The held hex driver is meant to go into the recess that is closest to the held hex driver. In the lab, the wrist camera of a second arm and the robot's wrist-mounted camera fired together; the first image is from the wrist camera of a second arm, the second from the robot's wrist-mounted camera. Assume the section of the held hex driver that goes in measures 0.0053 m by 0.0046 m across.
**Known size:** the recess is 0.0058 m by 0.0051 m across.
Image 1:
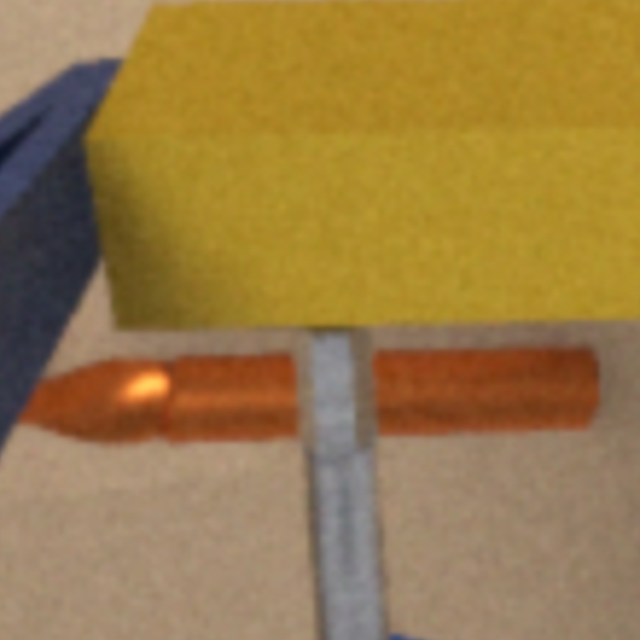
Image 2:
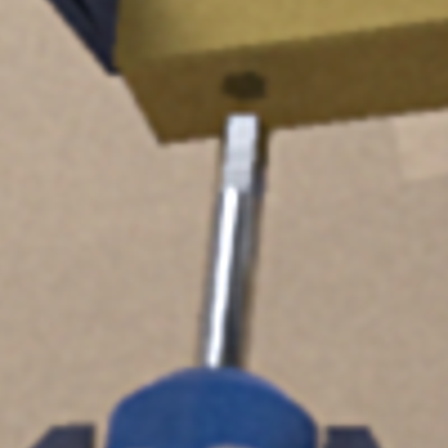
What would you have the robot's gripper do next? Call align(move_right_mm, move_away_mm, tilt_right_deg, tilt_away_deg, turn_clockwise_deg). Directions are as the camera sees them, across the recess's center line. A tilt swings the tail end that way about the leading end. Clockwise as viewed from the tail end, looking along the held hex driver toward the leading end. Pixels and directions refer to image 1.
align(-0.2, -1.1, 2, 5, -10)
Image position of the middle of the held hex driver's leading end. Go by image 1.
(330,314)
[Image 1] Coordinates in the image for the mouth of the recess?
(323,273)
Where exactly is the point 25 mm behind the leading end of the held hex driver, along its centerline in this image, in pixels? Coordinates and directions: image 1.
(351,614)
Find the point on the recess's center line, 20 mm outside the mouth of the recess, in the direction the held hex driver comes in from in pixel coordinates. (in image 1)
(350,500)
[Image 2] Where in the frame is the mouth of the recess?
(245,87)
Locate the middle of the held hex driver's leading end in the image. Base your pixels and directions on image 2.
(245,128)
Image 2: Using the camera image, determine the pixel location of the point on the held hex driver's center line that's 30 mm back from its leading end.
(219,382)
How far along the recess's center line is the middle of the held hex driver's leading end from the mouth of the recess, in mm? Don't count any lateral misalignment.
4.4 mm
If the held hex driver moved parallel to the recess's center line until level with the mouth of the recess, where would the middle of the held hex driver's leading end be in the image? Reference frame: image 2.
(247,92)
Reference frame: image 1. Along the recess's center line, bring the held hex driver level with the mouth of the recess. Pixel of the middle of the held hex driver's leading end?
(324,263)
